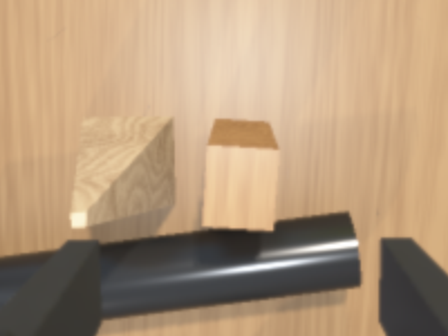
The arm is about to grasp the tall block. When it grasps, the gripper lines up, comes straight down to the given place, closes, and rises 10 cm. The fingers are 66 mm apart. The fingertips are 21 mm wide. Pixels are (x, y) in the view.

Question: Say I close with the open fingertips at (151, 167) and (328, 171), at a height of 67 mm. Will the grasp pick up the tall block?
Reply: Yes.
